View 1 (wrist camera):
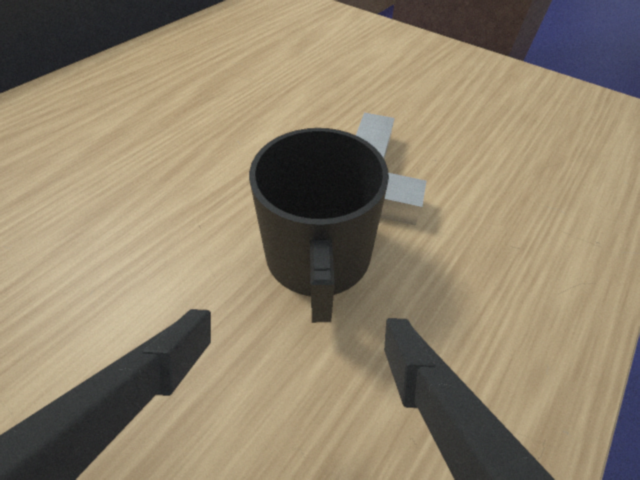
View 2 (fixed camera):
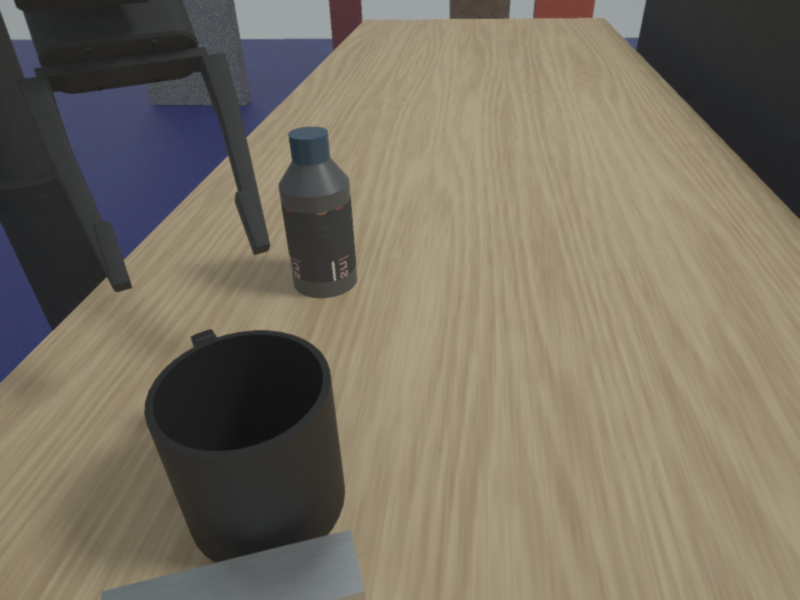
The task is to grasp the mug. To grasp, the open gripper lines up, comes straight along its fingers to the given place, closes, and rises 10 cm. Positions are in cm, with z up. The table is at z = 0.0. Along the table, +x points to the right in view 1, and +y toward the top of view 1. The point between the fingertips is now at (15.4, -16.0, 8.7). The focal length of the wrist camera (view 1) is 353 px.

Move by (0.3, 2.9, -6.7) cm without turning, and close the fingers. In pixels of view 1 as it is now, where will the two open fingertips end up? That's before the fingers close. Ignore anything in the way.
(251, 325) and (366, 330)

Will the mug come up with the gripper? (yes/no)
no

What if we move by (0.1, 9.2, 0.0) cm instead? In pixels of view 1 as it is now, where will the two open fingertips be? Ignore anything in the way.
(244, 169) and (369, 173)

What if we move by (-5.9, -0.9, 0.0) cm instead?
(52, 348) and (232, 357)

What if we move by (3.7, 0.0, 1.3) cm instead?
(304, 313) and (492, 321)

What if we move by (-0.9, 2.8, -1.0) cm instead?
(207, 278) and (354, 284)

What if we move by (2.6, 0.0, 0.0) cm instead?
(275, 327) and (449, 335)

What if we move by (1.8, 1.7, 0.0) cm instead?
(260, 290) and (423, 297)

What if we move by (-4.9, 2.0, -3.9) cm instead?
(141, 320) and (274, 326)

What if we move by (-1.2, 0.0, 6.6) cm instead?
(101, 221) and (379, 233)
